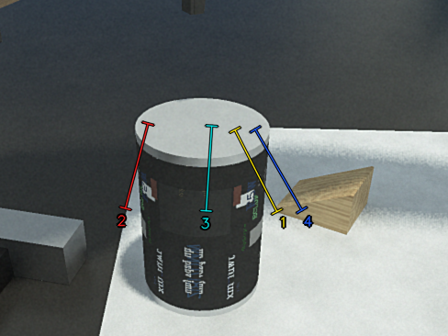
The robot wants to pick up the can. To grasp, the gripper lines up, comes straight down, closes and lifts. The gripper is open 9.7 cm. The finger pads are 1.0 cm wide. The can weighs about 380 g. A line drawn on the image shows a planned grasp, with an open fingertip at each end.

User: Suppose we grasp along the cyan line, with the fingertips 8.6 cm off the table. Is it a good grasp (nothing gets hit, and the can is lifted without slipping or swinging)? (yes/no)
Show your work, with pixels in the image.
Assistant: Open fingertips: [211, 125] and [206, 210]
Way in: clear.
The fingers overlap it by 2.4 cm from their tips.
Width at the pads: 7.3 cm
Once gripped, the pads press on it head-on.
Weight: about 380 g
Center of mass: [202, 207], 0.4 cm horizontally from the middle of where it's gripped
The pads can hold that.
Answer: yes
